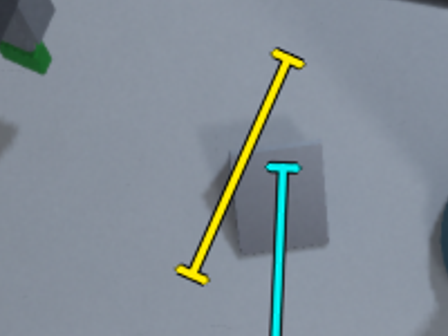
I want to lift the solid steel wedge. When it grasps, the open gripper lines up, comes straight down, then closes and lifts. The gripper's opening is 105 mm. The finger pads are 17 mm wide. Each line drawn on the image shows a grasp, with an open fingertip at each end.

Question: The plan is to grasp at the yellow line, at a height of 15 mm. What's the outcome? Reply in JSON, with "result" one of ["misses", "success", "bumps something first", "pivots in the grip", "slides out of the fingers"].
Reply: {"result": "slides out of the fingers"}
